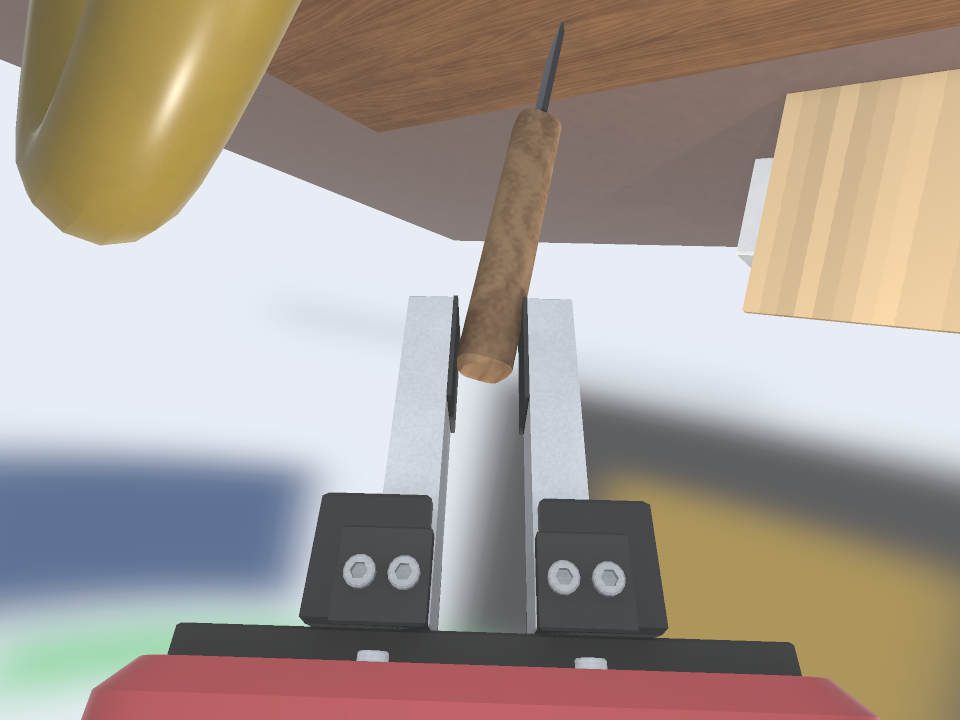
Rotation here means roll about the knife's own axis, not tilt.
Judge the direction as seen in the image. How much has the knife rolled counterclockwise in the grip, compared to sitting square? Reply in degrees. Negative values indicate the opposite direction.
-14.6
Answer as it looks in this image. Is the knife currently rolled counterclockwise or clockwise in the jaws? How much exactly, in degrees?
clockwise, 14.6°
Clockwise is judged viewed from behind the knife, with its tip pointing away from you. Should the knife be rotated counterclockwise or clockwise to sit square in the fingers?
counterclockwise
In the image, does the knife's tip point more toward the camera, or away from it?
away
